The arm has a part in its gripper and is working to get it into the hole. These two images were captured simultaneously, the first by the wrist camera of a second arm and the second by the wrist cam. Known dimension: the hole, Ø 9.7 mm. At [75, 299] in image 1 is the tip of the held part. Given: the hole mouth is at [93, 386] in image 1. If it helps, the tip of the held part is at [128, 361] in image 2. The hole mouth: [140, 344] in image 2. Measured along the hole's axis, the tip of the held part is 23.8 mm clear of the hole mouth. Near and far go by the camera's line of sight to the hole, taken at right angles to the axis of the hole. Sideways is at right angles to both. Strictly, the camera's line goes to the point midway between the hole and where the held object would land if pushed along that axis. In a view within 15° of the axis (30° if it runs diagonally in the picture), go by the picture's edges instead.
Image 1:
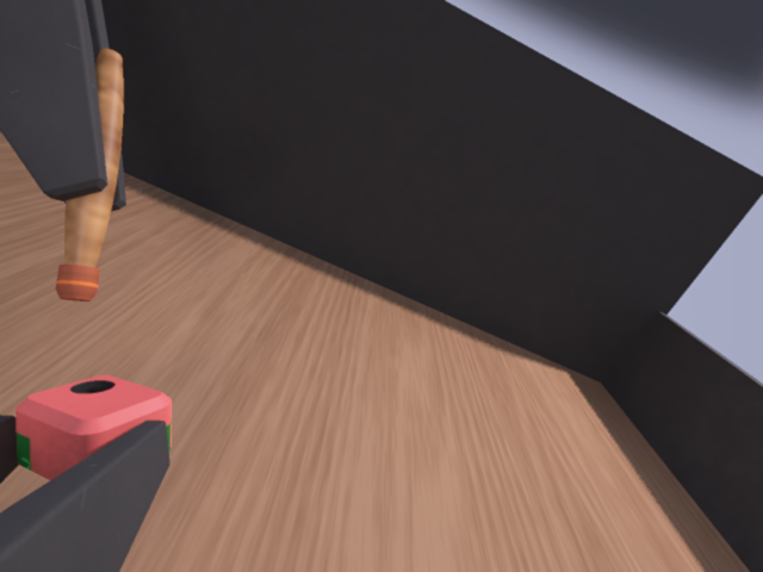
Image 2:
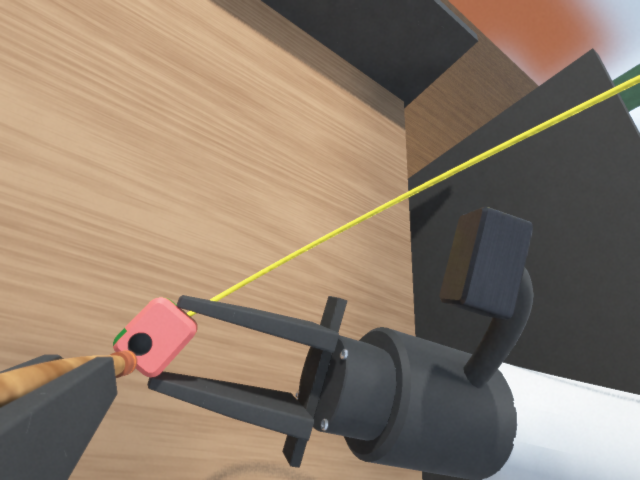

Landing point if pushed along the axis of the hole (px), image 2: [141, 352]
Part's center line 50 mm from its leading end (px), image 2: [17, 390]

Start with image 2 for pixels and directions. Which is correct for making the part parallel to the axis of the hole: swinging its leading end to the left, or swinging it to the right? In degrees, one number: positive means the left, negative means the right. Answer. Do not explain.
17
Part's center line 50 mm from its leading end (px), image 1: [101, 119]
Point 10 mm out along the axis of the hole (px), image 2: [135, 347]

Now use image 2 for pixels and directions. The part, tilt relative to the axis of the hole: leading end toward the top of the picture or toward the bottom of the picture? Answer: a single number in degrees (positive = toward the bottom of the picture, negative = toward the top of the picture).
2

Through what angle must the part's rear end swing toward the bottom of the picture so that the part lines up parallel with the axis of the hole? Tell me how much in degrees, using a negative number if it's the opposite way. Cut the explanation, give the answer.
2
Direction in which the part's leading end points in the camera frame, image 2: [0.02, 0.19, 0.98]

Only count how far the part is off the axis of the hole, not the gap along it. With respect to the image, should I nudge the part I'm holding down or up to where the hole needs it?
up

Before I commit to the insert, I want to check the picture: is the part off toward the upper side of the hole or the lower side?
It's off toward the lower side in the picture.
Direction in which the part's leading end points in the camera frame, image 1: [-0.03, 0.99, -0.16]
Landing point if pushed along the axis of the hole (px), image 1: [76, 388]
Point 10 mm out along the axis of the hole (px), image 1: [93, 350]

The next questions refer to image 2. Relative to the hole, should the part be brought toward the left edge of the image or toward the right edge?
It should be brought toward the left edge.

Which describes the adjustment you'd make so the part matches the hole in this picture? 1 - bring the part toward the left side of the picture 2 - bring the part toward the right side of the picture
1

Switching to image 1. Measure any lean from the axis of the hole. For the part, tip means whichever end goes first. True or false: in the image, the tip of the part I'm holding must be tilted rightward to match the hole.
True

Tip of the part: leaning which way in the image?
Left

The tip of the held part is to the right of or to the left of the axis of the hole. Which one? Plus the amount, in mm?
Left, 4 mm
